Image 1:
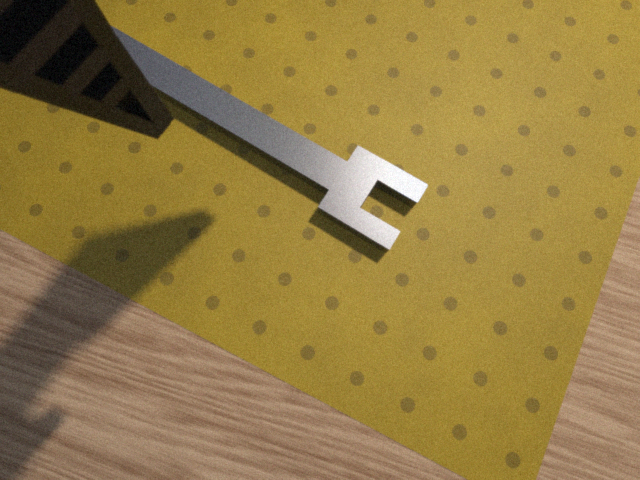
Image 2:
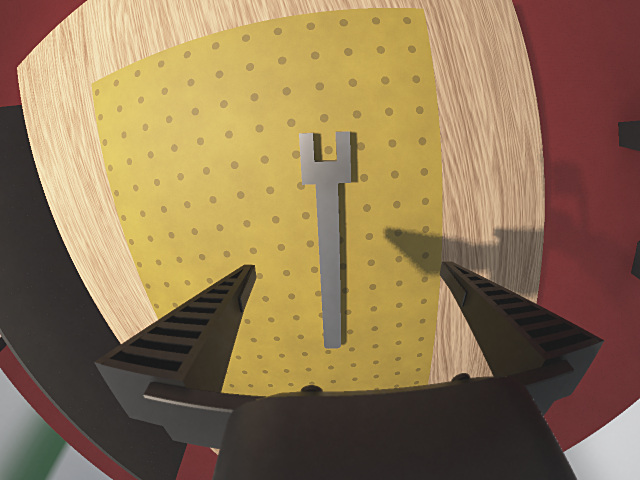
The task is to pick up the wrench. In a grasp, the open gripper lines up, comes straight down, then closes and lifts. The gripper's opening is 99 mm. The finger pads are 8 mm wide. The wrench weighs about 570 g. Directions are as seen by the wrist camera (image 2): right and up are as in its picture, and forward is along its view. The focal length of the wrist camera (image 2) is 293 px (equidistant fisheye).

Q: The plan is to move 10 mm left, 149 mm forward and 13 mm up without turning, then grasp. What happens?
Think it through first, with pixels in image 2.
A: Open fingertips: [277, 243] and [374, 242]
Their height above the table: 6 mm
Way in: clear.
The fingers overlap it by 6 mm from their tips.
Width at the pads: 21 mm
Once gripped, the pads press on it head-on.
Weight: about 570 g
Center of mass: [329, 245], 3 mm horizontally from the middle of where it's gripped
The pads can hold that.
Answer: It's held firmly, and lifts cleanly.

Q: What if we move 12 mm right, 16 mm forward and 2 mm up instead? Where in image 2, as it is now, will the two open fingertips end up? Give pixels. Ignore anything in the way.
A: [283, 264] and [448, 261]

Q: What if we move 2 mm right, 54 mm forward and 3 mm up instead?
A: [275, 259] and [414, 257]

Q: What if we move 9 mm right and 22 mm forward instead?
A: [279, 267] and [439, 264]

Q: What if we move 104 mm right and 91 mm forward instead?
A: [403, 259] and [499, 256]

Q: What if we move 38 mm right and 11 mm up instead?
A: [328, 250] and [497, 247]

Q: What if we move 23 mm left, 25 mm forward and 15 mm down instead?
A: [229, 289] and [389, 288]

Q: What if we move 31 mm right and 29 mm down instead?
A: [314, 325] and [483, 315]

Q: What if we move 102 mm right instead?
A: [444, 270] and [565, 262]
